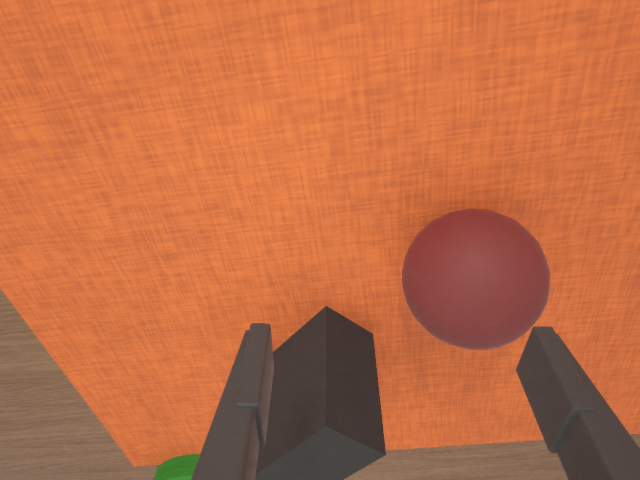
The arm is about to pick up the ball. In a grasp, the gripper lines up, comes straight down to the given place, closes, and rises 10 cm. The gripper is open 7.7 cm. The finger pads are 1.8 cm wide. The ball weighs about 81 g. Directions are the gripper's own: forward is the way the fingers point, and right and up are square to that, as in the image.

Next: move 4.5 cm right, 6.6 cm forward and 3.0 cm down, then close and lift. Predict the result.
It's held firmly, and lifts cleanly.

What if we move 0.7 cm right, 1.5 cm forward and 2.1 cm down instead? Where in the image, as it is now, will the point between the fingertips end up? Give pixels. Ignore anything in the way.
[407, 353]

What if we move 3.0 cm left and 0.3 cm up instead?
[299, 339]

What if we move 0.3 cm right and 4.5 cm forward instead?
[390, 256]

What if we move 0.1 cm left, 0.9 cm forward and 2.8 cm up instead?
[399, 257]
